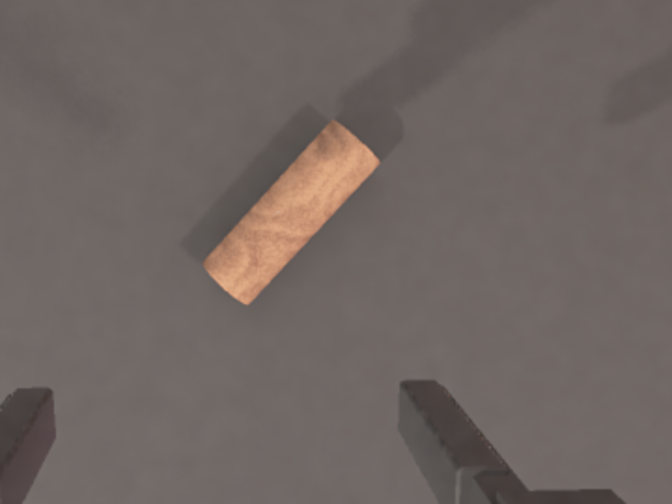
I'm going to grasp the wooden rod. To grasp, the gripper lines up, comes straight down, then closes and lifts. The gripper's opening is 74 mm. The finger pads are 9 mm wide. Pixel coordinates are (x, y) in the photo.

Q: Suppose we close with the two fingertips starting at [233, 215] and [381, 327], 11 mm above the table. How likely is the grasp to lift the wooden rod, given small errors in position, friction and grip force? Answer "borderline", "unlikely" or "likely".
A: likely
